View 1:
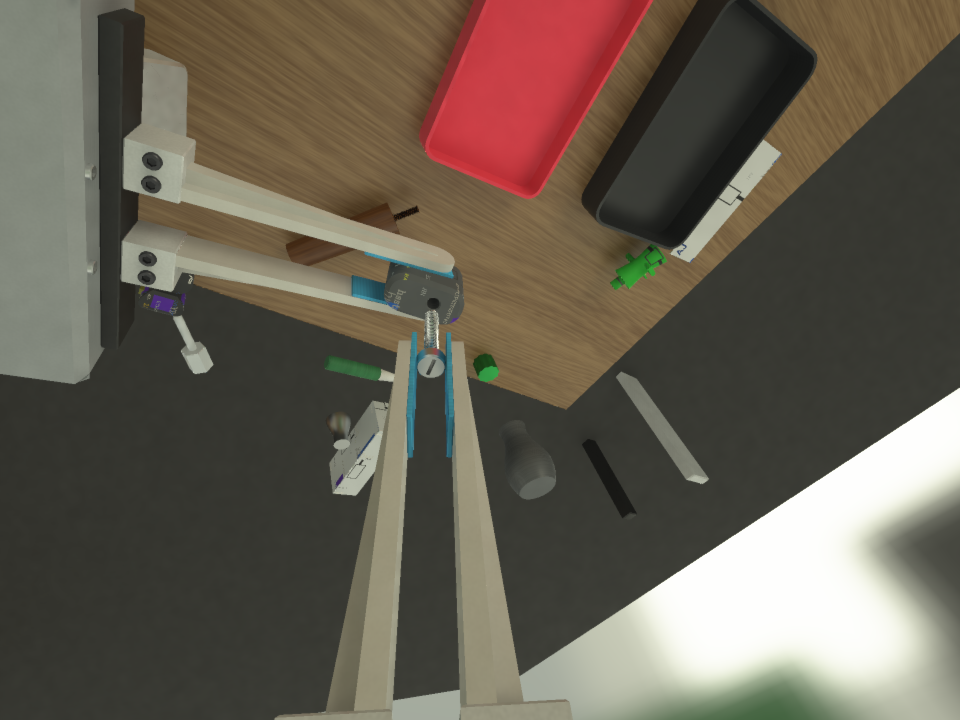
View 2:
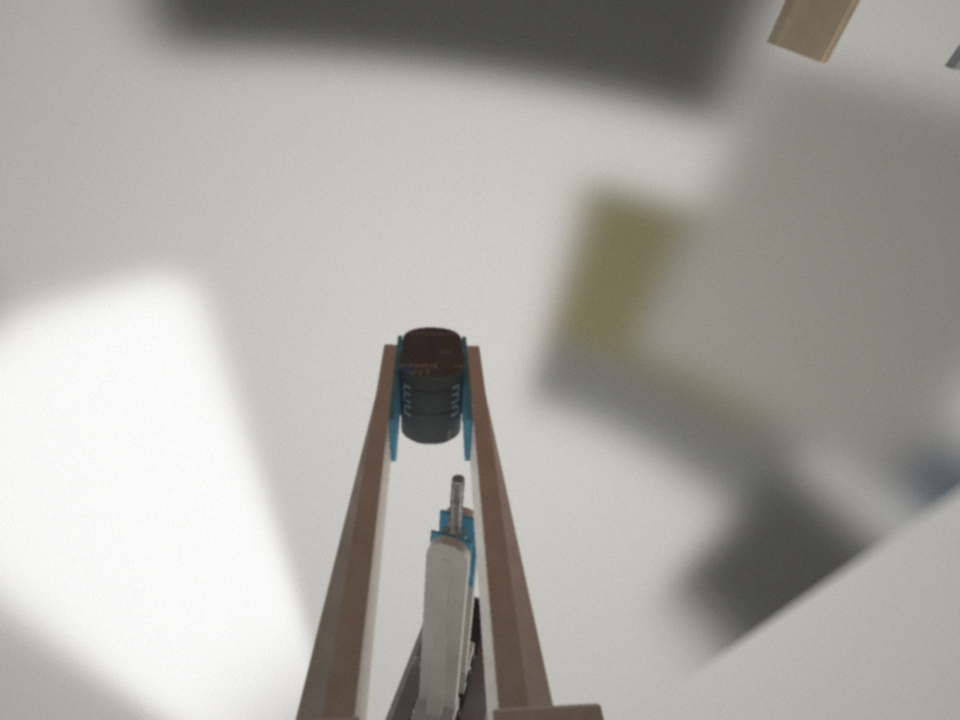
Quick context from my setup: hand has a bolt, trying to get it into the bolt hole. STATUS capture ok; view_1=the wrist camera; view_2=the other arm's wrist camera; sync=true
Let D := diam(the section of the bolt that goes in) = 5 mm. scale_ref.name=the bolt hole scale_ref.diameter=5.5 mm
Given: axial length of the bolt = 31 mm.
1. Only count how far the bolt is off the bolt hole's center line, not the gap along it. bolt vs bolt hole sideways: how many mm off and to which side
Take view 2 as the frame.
9.8 mm, right
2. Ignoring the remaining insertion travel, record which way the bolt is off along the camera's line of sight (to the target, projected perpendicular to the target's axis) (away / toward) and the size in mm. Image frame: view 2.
Toward, 3.3 mm
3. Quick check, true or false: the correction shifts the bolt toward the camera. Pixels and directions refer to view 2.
False
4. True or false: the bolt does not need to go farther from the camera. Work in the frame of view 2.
False
